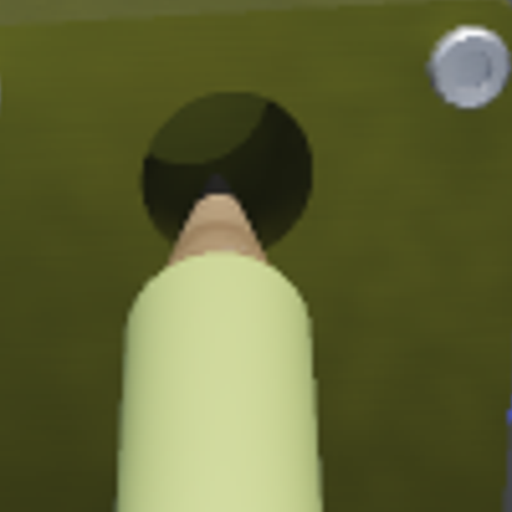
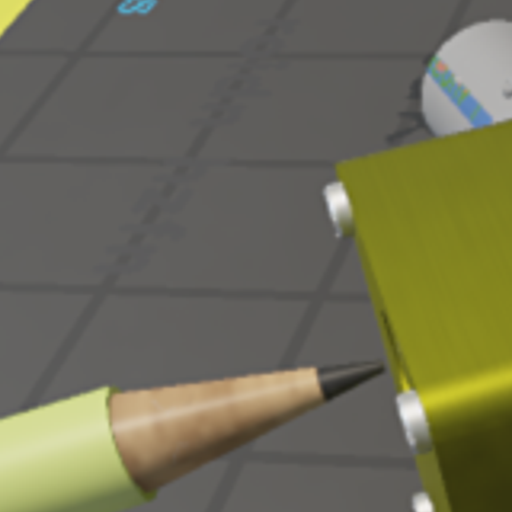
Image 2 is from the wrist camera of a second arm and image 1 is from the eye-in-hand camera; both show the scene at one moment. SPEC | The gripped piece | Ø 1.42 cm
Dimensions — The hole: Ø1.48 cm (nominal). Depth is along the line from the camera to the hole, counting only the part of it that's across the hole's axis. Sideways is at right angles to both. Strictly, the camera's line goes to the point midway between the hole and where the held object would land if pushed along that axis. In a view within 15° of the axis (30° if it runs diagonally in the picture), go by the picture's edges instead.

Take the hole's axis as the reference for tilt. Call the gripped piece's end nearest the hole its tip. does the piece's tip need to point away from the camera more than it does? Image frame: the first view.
yes
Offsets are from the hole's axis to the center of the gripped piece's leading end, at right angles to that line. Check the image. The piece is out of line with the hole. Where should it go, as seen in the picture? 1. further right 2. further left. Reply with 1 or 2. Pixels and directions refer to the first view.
1
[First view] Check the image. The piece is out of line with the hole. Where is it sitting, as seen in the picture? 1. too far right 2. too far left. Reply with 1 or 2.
2
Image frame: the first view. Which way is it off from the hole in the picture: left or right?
Left
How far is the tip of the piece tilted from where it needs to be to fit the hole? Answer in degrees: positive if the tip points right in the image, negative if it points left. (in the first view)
+8°
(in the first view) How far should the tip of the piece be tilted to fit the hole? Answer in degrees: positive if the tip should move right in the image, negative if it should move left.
-8°
